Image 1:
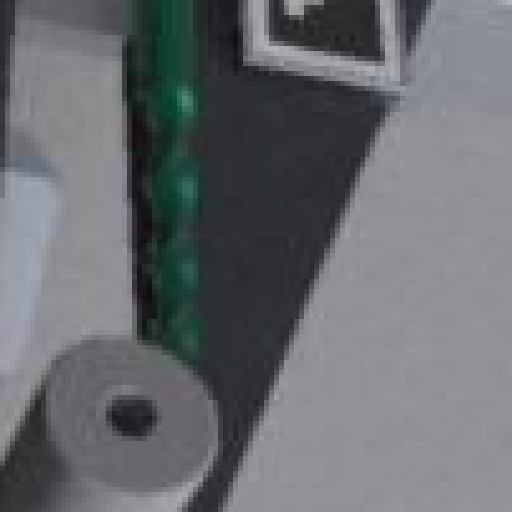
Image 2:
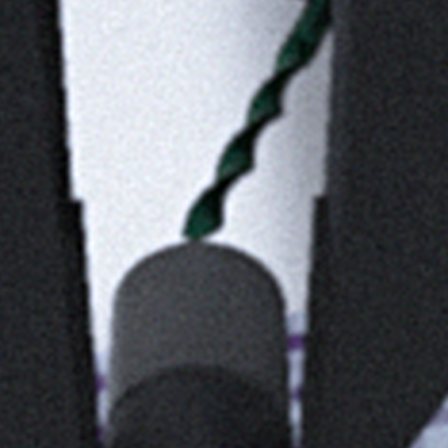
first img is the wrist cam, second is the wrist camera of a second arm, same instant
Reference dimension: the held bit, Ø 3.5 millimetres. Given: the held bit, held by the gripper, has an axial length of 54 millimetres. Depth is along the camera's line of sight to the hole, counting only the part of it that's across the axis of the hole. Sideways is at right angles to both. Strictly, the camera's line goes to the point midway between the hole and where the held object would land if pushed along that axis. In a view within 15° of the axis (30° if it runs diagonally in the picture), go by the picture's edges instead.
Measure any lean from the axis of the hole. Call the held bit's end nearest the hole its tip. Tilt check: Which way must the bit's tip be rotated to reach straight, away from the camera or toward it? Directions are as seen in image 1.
The tip must be rotated 9° toward the camera.
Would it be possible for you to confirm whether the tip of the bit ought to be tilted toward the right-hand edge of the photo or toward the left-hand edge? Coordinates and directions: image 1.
It ought to be tilted toward the left-hand edge.
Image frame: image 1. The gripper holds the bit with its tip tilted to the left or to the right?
The tip is tilted to the right.
